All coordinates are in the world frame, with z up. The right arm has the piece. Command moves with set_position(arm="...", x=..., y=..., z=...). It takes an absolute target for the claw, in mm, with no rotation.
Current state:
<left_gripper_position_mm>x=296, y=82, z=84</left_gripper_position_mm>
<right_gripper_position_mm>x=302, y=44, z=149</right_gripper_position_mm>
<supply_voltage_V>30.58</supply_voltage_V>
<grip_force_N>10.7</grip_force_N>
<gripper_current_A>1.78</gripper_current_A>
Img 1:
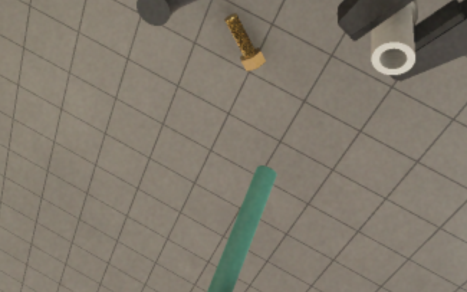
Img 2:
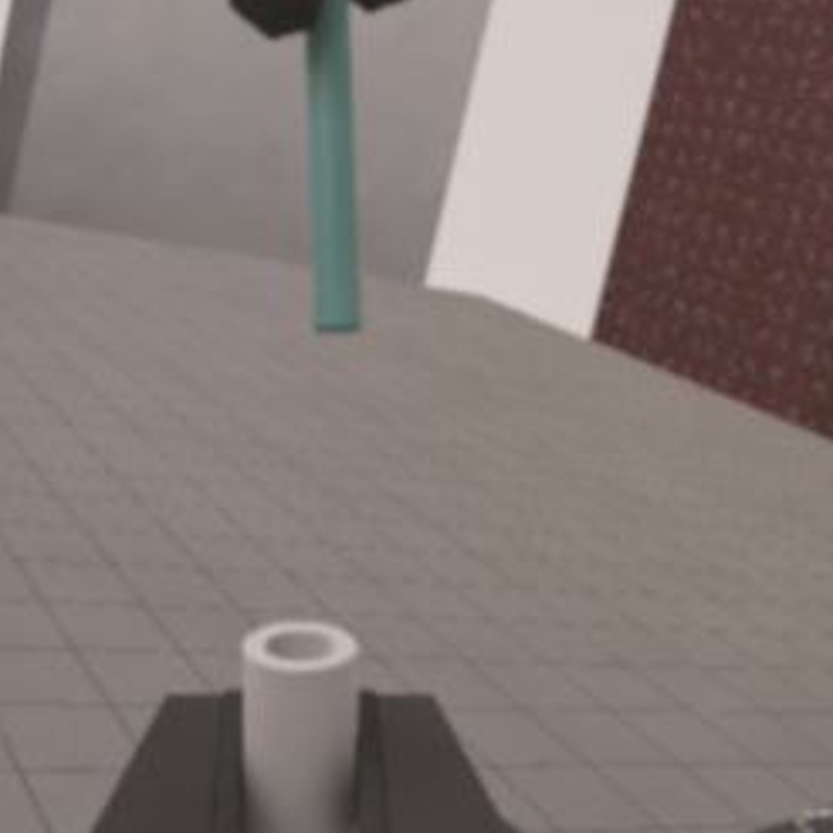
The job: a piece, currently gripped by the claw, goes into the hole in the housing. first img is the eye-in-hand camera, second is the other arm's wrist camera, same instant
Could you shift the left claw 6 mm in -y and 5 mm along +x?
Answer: set_position(arm="left", x=301, y=76, z=84)
